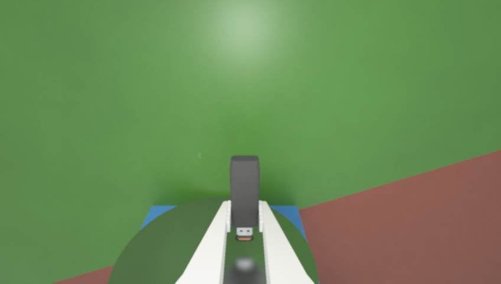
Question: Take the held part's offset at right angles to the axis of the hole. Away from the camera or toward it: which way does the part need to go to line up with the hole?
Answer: away
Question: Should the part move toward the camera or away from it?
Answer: away
